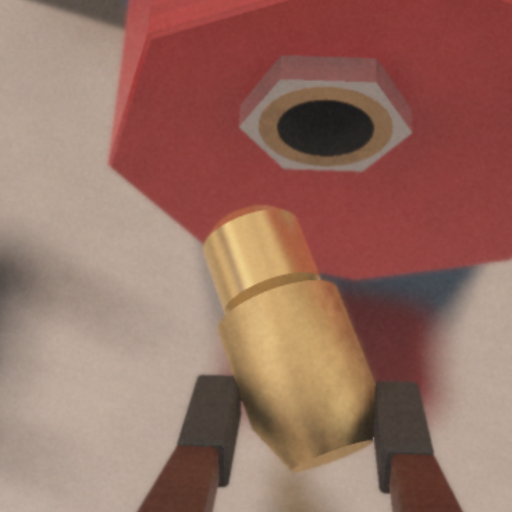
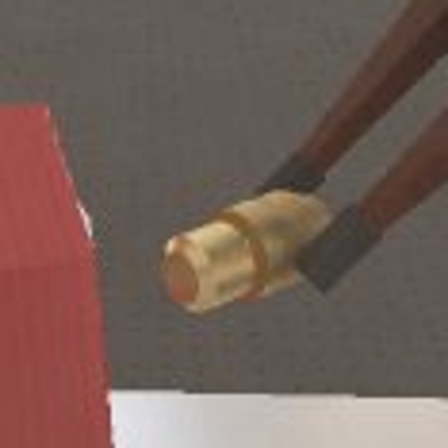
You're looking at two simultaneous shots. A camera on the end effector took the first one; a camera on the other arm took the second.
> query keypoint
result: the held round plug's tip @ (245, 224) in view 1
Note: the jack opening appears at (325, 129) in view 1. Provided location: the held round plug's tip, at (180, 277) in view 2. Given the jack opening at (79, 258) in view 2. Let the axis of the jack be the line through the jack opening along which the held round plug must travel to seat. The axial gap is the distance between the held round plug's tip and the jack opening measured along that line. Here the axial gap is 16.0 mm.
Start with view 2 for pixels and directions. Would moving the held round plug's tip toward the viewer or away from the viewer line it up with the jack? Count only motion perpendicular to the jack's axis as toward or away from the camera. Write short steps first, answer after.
View 2: tip at (180, 277), jack at (79, 258)
View 1: tip at (245, 224), jack at (325, 129)
Let g be the gap along the axis, d the offset away from view 2's camera, and s the offset downward in view 2
s ≈ 5.9 mm
In view 2 it looks 17.7 mm out along the axis: 0.97 g - 0.24 d = 17.7
In view 1 it looks -11.0 mm across the axis (right is positive): 0.85 d - 0.53 s = -11.0
Solving: g = 16.0 mm, d = -9.3 mm
Answer: away

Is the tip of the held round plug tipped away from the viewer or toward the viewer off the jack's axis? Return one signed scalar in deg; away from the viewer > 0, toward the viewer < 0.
-19

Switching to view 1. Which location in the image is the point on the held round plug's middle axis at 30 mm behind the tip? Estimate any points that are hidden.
(317, 417)

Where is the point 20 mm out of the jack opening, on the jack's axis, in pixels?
(321, 251)

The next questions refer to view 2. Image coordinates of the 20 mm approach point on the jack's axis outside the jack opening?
(180, 244)

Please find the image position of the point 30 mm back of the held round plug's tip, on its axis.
(294, 231)

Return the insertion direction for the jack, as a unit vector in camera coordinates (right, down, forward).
[-0.95, 0.09, -0.29]

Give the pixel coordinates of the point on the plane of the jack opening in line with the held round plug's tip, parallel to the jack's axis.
(96, 289)

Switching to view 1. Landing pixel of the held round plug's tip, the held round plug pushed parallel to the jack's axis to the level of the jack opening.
(252, 128)

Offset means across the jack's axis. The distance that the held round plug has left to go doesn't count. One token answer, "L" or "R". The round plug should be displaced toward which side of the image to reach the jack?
R
